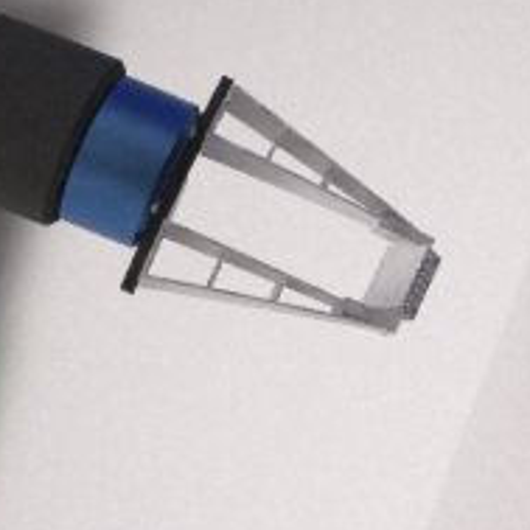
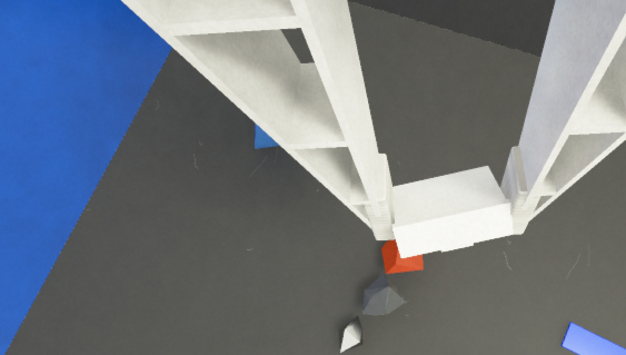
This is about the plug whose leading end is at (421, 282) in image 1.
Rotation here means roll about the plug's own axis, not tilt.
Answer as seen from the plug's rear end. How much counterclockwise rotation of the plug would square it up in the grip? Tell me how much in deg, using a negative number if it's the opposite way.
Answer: -8
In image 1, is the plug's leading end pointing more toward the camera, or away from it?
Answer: toward
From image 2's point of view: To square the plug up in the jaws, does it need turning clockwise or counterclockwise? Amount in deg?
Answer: 8° clockwise
